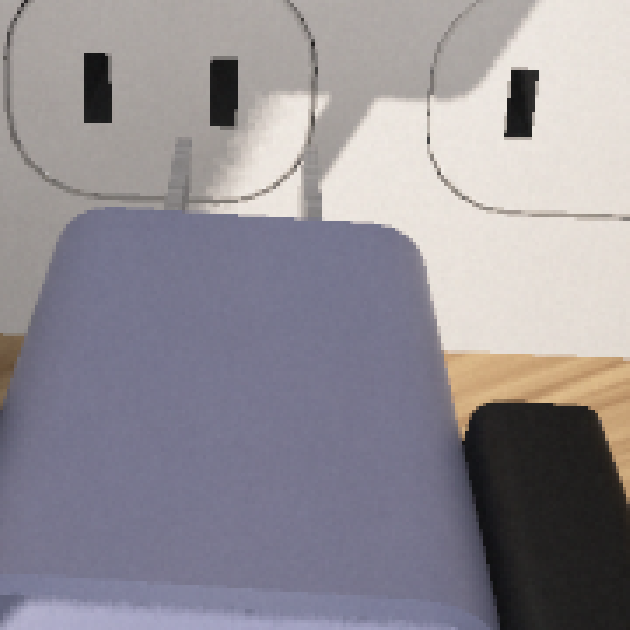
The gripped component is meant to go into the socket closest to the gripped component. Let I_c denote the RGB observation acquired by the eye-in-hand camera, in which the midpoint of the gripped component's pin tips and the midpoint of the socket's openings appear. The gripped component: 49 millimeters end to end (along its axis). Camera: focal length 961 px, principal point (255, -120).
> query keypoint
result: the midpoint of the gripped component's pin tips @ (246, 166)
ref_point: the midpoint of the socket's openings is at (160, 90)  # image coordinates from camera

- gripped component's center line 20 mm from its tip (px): (237, 310)
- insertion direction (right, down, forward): [0.02, -0.24, 0.97]
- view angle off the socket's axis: 27 degrees
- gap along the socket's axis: 0.4 mm
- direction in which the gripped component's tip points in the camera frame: [0.03, -0.31, 0.95]
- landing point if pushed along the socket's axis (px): (246, 164)
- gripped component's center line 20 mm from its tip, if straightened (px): (239, 295)
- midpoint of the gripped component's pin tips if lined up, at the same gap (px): (160, 92)
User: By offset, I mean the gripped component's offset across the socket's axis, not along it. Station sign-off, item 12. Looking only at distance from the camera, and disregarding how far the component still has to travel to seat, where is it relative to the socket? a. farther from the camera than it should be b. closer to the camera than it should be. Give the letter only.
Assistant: a
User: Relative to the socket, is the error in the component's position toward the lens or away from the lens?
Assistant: Away from the lens
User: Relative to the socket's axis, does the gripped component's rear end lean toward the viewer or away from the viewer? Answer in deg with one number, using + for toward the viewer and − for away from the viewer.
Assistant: -4
